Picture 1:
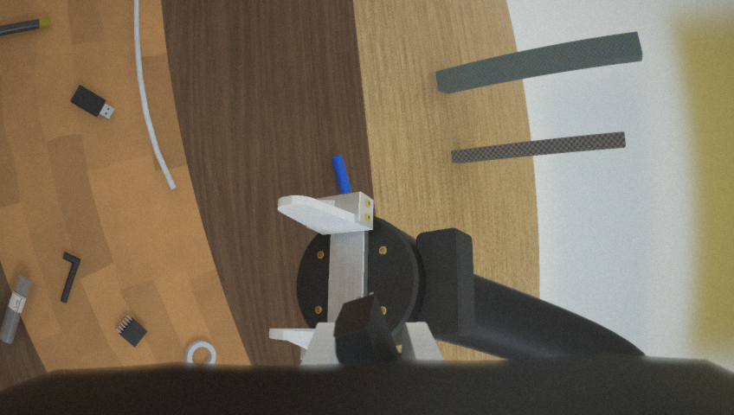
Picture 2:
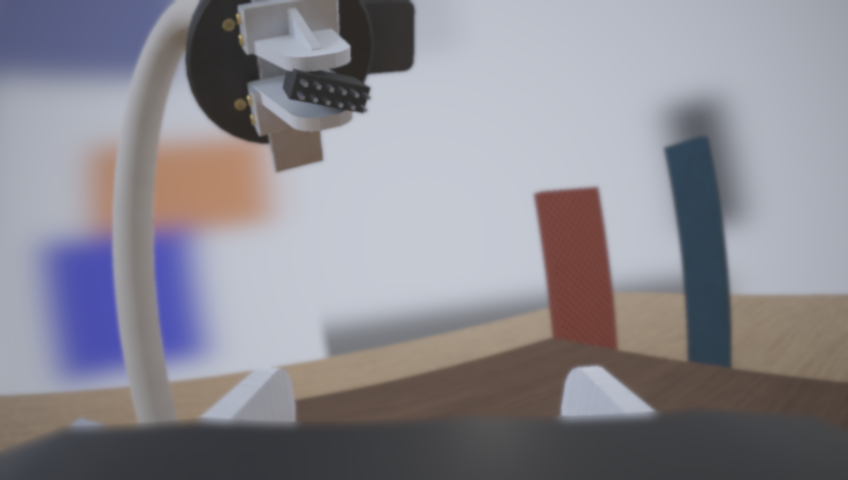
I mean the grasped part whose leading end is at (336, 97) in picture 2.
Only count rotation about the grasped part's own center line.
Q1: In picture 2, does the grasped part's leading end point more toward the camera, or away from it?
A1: toward

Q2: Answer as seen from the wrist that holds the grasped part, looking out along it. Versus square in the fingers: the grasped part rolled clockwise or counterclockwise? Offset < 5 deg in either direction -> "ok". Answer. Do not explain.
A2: counterclockwise

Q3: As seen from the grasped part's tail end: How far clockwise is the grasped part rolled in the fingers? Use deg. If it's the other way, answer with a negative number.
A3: -20.6
